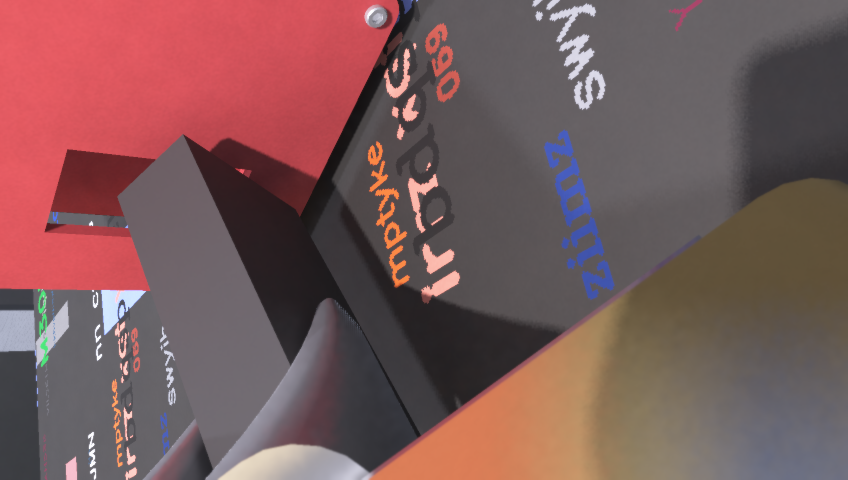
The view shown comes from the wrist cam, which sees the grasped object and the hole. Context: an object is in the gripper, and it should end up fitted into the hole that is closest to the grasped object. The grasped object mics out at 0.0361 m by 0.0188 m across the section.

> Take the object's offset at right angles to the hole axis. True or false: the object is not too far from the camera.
True
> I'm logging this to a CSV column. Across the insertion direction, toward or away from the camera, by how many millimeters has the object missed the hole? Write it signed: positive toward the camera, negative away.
1.3
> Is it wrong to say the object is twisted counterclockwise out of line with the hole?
Yes
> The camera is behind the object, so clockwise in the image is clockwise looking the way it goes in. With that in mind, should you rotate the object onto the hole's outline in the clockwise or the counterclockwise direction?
Rotate it in the counterclockwise direction.
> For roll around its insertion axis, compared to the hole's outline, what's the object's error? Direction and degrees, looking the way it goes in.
Clockwise 28°
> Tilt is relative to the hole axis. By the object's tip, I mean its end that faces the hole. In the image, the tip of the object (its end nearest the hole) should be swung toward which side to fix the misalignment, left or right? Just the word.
right
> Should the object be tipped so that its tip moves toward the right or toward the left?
Its tip should move toward the right.
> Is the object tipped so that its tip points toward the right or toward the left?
Its tip points toward the left.
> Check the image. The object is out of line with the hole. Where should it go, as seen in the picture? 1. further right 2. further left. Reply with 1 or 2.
2
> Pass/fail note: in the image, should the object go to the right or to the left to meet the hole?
To the left
